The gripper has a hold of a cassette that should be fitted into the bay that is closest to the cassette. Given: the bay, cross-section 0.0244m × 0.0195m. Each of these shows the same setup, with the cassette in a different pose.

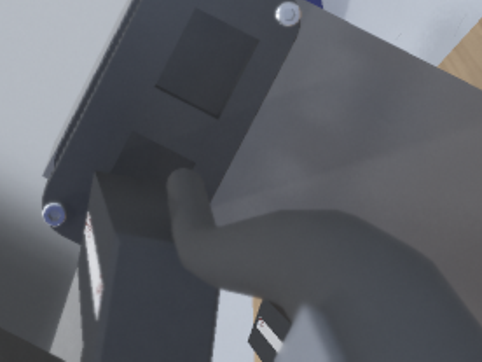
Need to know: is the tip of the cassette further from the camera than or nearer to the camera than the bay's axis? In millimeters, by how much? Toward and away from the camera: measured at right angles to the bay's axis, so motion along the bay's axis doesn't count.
Further, 8.0 mm

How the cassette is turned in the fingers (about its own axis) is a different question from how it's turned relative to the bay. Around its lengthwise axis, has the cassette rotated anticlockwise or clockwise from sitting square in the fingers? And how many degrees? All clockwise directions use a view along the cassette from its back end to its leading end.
Anticlockwise, 15 degrees
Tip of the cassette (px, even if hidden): (119, 221)
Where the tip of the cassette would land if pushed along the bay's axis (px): (119, 214)

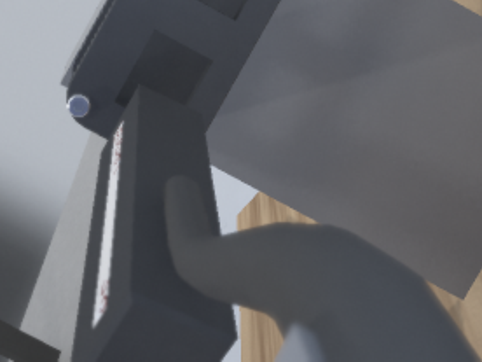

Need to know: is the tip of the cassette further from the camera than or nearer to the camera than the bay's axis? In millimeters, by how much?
Further, 8.0 mm

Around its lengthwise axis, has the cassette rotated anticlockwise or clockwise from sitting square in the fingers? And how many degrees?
0 degrees
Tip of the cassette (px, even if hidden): (150, 131)
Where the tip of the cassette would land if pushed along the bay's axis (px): (147, 113)

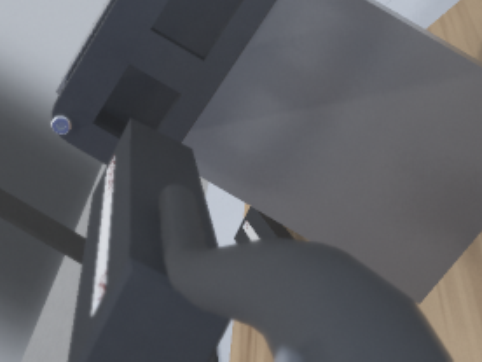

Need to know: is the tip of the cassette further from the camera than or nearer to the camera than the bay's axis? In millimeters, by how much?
Further, 1.7 mm

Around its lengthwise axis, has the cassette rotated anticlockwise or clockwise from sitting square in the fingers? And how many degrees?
0 degrees
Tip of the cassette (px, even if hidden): (142, 169)
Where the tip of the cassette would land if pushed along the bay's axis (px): (147, 115)

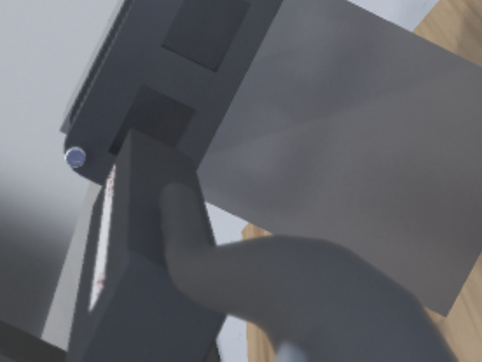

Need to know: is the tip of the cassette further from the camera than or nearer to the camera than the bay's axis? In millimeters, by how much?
Further, 2.7 mm

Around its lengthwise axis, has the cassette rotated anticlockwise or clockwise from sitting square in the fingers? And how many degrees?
0 degrees
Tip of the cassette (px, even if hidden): (142, 180)
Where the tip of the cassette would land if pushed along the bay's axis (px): (138, 141)

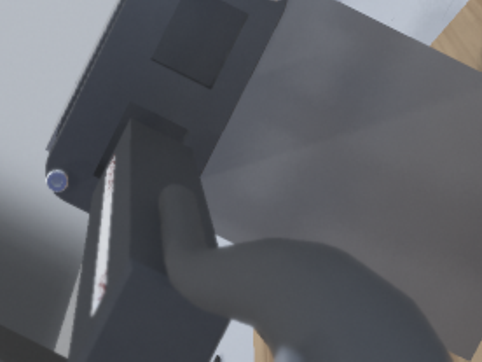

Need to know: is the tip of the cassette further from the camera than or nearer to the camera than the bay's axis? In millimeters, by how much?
0.0 mm

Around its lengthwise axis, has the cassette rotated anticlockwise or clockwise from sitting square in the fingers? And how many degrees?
0 degrees
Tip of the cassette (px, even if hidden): (142, 169)
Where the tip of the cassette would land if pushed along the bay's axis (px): (141, 153)

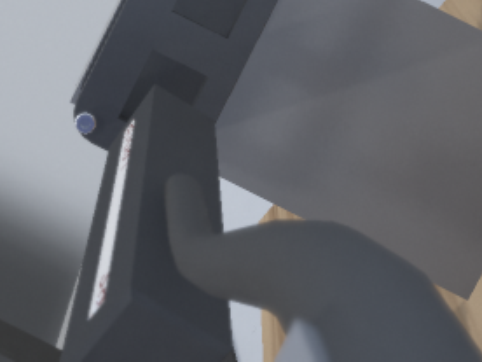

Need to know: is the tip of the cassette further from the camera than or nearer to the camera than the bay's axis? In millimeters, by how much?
Further, 0.9 mm

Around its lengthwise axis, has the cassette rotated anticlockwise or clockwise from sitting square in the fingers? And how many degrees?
Clockwise, 6 degrees
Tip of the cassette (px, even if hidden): (161, 131)
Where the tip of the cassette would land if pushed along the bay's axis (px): (156, 101)

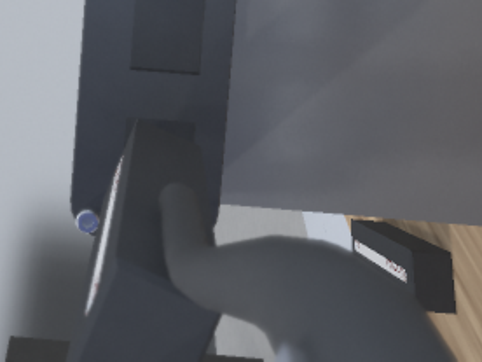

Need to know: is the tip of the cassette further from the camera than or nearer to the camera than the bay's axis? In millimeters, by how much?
Nearer, 0.9 mm

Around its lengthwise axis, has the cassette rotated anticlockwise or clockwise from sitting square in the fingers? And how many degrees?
Anticlockwise, 4 degrees
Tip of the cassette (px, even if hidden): (152, 170)
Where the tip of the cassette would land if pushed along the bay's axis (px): (151, 159)

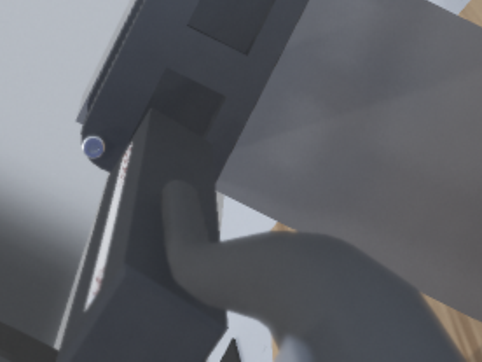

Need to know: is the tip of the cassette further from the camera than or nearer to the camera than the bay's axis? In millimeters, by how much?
Further, 5.4 mm

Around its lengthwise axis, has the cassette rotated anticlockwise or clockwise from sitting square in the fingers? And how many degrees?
Clockwise, 4 degrees
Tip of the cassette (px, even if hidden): (159, 158)
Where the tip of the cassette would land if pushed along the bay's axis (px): (157, 141)
